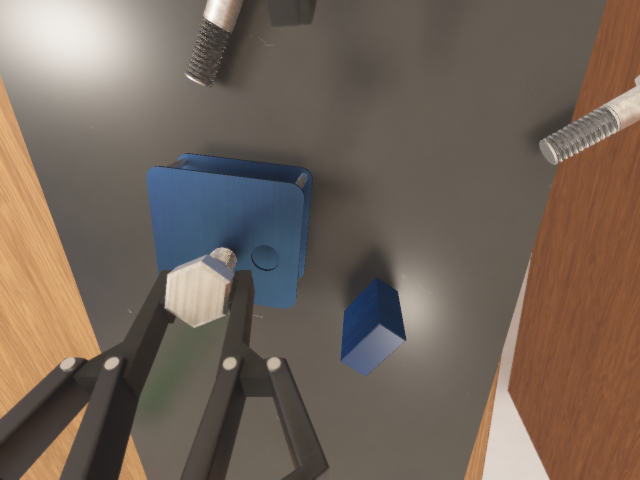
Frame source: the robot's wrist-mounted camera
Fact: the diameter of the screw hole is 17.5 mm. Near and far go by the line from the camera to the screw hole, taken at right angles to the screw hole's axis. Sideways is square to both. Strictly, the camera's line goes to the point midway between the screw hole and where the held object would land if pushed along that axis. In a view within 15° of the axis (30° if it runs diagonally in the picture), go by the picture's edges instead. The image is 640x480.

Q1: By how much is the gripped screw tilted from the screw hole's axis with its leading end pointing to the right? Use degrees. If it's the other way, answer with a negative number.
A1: -2

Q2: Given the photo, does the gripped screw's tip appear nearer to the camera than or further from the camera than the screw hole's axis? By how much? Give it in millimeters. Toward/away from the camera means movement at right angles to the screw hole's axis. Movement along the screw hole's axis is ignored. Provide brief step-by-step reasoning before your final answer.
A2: Leading end at (223,260), screw hole at (265,258)
Gap along the axis ≈ 4.5 mm
Pushed straight in, it lands at (225,256)
Its miss has a component of 19.3 px further from the camera
Scale that way ≈ 1.41 px/mm
Offset = 19.3 / 1.41 = 13.7 mm
=> further, 13.7 mm

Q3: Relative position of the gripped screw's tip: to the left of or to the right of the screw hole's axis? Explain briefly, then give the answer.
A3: Leading end at (223,260), screw hole at (265,258)
Gap along the axis ≈ 4.5 mm
Pushed straight in, it lands at (225,256)
Its miss has a component of 34.1 px to the left
Scale that way ≈ 1.68 px/mm
Offset = 34.1 / 1.68 = 20.3 mm
=> left

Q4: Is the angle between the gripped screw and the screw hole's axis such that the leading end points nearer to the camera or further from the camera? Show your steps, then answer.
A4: Leading end at (223,260)
50 mm back along its center line: (205,284)
If it were straight, that would be at (185,310)
The difference has a component of 28.3 px nearer to the camera
At about 1.68 px/mm, that's 28.3 / 1.68 = 16.8 mm
Its rear end leans asin(16.8 / 50) = 20° that way, so its leading end points further from the camera
=> further
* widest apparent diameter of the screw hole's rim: 29 px
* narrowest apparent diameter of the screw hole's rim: 25 px
